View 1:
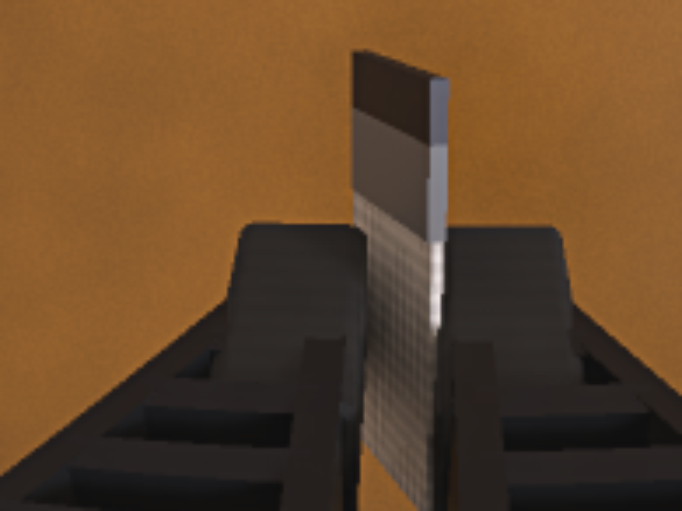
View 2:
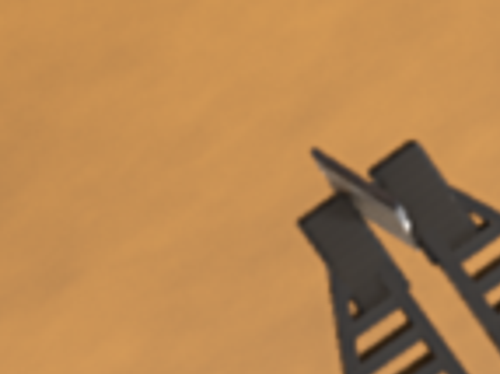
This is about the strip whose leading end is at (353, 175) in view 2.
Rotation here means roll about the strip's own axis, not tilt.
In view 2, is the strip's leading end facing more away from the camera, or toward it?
Toward

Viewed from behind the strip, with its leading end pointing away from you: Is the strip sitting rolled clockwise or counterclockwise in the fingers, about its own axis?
Clockwise
